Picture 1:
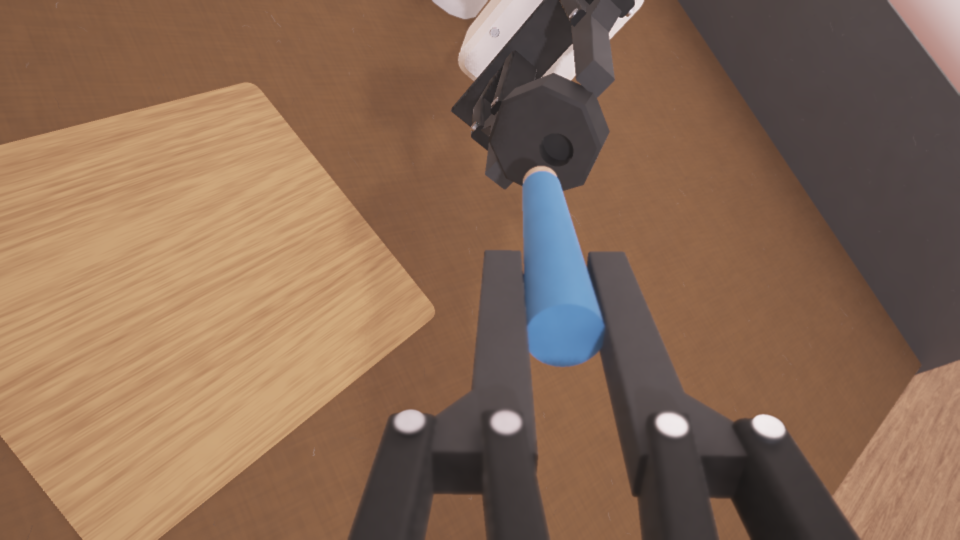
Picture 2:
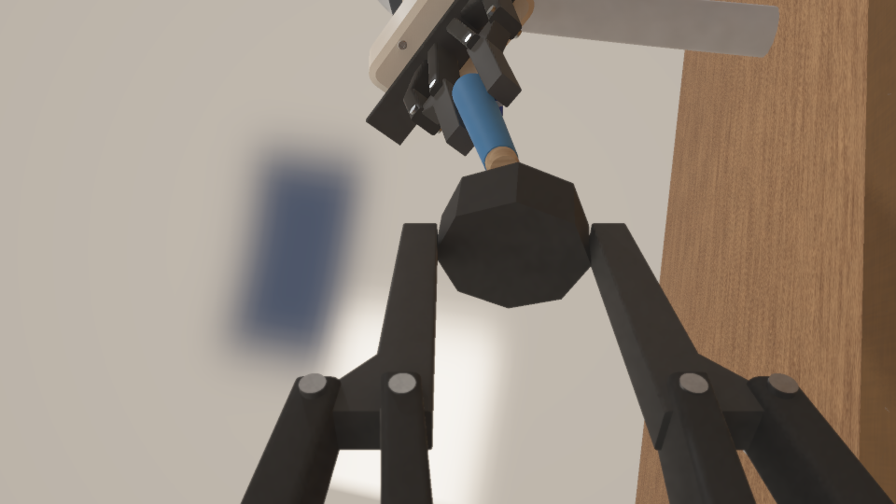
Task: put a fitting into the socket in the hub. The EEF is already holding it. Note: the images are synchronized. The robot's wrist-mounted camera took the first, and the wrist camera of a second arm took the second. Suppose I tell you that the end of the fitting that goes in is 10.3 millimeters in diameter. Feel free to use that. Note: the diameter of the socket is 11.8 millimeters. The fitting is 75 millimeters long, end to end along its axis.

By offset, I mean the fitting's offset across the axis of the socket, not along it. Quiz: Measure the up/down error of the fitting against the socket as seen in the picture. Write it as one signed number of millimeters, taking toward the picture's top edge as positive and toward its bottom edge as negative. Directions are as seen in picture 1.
+1 mm

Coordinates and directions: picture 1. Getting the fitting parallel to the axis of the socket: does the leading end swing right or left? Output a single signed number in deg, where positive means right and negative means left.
19
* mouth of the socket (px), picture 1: (556, 150)
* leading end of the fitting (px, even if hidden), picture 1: (540, 180)
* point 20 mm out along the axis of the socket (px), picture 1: (540, 174)
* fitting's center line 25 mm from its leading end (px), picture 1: (546, 219)
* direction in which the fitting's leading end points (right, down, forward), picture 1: [0.01, -0.54, 0.84]
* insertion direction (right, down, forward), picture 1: [0.34, -0.52, 0.78]
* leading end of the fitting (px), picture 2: (504, 169)
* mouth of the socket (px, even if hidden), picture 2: (505, 228)
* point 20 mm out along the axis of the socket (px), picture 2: (509, 181)
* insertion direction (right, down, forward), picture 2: [-0.12, 0.73, -0.68]
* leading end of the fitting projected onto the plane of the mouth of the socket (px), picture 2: (499, 228)
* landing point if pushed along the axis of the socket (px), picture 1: (560, 148)

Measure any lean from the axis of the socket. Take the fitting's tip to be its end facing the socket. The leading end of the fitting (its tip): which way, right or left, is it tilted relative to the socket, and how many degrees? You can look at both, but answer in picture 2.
Right, 13°

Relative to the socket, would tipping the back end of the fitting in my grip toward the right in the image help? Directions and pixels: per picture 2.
Yes
